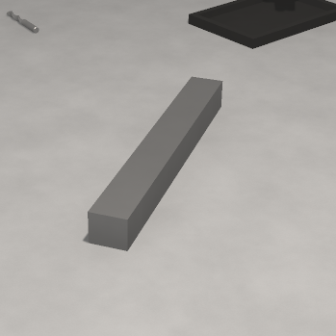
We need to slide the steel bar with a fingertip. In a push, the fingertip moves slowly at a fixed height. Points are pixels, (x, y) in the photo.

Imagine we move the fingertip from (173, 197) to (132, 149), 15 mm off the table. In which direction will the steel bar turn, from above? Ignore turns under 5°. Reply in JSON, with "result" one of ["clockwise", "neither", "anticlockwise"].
{"result": "clockwise"}
